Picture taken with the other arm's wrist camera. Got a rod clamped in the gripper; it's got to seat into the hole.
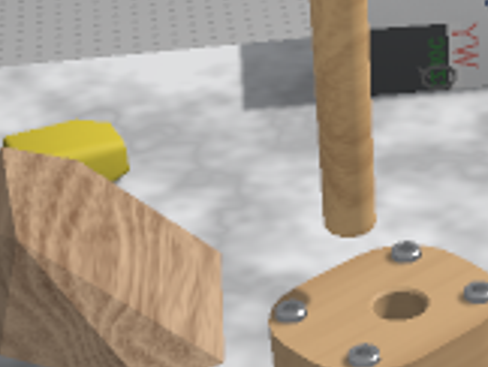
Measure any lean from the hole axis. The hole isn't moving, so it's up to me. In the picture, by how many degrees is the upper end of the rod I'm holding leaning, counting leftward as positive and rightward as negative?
-2°
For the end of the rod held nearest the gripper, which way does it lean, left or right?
right
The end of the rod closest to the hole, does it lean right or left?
It leans left.
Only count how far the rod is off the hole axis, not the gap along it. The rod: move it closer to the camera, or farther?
Closer
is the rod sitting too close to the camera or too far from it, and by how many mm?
too far from the camera, 5.4 mm
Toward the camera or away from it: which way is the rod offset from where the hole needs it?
Away
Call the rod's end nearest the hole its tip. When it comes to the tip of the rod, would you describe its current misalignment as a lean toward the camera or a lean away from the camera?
Away
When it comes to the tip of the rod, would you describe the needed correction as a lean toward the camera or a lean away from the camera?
Toward
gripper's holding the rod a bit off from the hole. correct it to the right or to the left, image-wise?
to the right
